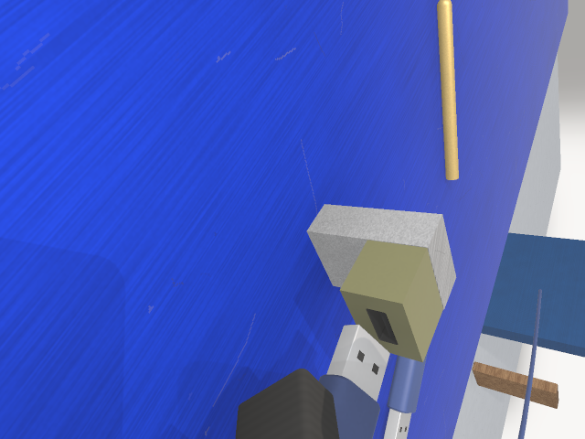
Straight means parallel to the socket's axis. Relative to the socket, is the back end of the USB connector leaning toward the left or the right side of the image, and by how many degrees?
Toward the right side, 7.0 degrees
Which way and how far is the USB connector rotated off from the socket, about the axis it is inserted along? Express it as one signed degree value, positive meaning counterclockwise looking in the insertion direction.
+19.9°
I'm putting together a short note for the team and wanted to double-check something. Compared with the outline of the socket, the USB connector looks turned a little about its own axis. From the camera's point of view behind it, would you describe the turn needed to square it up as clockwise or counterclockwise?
Clockwise
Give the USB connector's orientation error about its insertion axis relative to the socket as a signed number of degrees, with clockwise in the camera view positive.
-19.9°
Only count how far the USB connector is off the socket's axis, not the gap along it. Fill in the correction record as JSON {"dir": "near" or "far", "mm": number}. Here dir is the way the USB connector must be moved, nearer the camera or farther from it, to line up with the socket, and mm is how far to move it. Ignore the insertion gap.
{"dir": "near", "mm": 2.3}
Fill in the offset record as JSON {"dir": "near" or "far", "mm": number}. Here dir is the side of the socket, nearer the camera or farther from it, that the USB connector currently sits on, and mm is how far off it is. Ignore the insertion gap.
{"dir": "far", "mm": 2.3}
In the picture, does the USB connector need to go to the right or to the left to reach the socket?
It needs to go to the right.
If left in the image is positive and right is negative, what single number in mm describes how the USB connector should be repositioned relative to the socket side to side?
-1.8 mm
